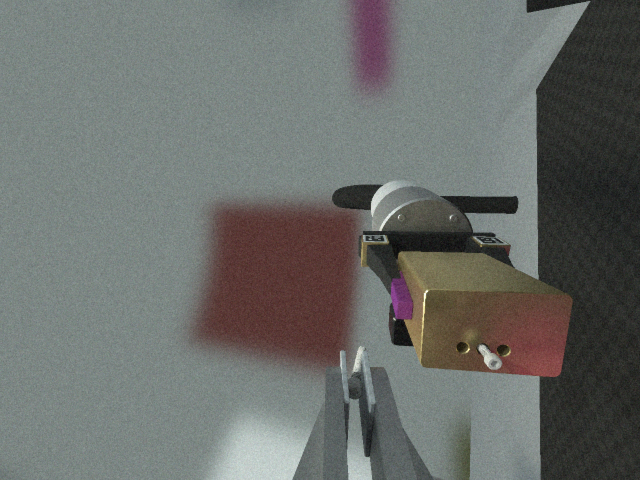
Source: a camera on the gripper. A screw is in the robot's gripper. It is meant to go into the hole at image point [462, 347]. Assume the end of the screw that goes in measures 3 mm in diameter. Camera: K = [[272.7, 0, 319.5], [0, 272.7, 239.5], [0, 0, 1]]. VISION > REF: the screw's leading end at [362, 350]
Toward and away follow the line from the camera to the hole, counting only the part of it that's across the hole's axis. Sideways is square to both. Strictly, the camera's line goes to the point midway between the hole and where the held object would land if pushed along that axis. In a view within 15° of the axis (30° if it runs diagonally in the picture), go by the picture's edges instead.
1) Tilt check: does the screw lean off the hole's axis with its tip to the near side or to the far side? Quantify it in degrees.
far side, 7 degrees

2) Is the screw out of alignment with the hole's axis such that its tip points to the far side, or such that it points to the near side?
far side

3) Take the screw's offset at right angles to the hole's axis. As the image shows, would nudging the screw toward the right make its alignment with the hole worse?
No

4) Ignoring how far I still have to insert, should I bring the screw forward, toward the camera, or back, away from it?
I should bring it back.

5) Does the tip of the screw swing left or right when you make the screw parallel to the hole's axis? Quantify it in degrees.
left, 5 degrees
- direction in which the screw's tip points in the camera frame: [0.26, -0.10, 0.96]
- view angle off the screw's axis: 28 degrees
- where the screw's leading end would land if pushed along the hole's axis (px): [361, 335]
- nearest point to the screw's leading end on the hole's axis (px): [474, 364]
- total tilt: 9 degrees
